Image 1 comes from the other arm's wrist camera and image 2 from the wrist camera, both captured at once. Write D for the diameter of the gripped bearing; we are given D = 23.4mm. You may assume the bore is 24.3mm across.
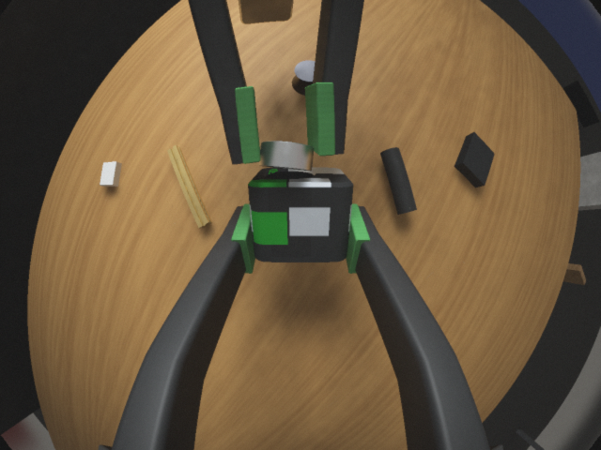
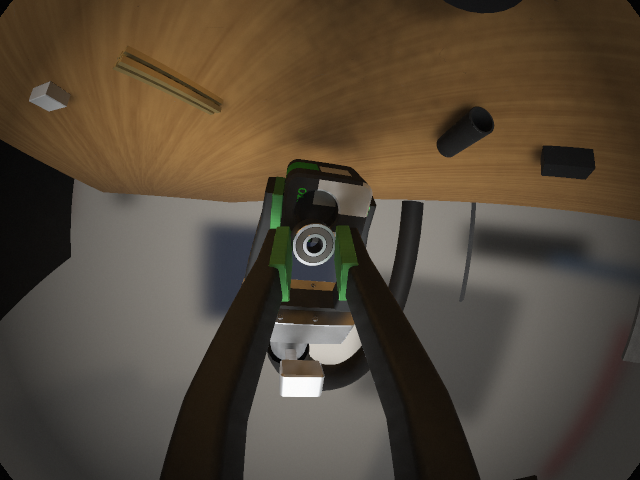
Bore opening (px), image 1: (290, 173)
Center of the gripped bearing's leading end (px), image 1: (285, 168)
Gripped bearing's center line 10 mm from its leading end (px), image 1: (287, 145)
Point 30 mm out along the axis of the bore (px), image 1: (289, 114)
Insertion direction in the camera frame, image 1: [0.00, 0.91, 0.41]
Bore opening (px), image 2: (316, 212)
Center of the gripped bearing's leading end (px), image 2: (310, 239)
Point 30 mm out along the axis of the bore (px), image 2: (322, 239)
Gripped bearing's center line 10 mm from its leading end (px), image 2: (314, 245)
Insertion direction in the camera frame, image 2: [-0.10, -0.50, 0.86]
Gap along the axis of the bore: 5.4 mm
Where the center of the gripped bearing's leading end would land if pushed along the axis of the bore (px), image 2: (310, 234)
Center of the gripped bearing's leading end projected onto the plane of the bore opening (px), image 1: (285, 179)
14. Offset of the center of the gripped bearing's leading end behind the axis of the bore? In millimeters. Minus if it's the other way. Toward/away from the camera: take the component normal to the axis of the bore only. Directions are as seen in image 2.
13.1
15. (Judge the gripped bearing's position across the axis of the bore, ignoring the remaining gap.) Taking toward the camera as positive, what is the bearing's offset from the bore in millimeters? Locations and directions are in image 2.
-13.1 mm
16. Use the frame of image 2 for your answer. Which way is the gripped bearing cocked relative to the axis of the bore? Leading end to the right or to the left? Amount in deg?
10° left
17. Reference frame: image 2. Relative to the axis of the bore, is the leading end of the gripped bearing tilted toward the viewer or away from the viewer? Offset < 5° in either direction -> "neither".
Away
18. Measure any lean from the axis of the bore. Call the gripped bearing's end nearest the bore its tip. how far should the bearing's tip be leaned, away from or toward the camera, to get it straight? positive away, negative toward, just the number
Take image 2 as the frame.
-10°
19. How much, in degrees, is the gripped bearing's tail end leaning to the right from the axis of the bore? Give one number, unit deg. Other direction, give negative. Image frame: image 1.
7
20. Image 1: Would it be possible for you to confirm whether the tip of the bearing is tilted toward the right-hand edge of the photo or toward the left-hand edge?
It is tilted toward the left-hand edge.
